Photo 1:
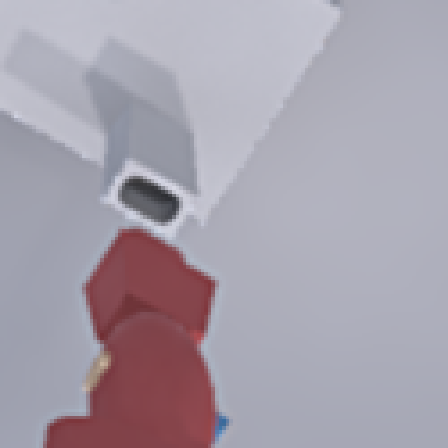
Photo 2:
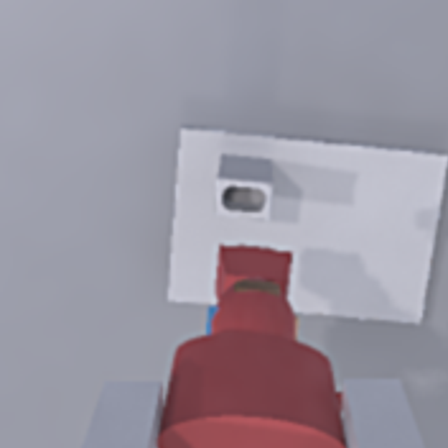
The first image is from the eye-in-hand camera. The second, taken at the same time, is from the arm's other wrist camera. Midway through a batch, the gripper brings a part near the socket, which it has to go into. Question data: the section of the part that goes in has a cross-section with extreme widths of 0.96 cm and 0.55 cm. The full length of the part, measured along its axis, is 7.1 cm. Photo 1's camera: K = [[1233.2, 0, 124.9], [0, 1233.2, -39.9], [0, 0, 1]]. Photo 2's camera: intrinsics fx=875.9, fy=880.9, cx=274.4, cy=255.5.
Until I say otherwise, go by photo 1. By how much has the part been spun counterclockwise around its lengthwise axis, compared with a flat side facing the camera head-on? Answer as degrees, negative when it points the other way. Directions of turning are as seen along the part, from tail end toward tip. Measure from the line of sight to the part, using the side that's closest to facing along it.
-32
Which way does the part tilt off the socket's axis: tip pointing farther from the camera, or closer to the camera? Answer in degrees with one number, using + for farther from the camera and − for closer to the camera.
0
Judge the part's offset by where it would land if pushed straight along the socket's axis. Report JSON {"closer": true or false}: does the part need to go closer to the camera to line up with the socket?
{"closer": false}
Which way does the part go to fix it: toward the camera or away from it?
Away from the camera, 5 mm.
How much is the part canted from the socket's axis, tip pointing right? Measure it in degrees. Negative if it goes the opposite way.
0
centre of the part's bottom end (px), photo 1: (149,254)
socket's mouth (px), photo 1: (149,199)
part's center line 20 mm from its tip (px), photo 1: (150,334)
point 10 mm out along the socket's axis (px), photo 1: (149,228)
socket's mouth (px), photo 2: (243,199)
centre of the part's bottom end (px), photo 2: (253,258)
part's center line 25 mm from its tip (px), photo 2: (253,305)
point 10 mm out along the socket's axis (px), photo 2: (243,211)
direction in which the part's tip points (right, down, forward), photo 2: [-0.02, -0.32, 0.95]
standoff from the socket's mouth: 28 mm
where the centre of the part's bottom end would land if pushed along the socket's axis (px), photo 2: (253,219)
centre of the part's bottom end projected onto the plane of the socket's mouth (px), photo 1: (149,168)
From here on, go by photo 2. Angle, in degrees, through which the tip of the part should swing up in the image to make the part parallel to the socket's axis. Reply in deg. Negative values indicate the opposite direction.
0
